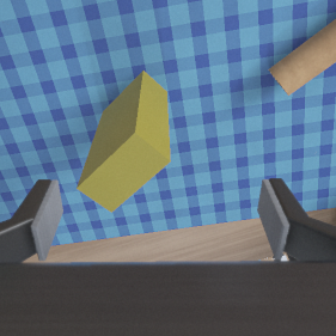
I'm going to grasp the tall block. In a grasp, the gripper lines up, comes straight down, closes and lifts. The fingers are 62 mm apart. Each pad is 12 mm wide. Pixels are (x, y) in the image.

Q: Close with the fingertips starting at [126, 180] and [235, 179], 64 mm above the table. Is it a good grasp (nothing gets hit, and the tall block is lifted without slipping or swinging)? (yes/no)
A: no
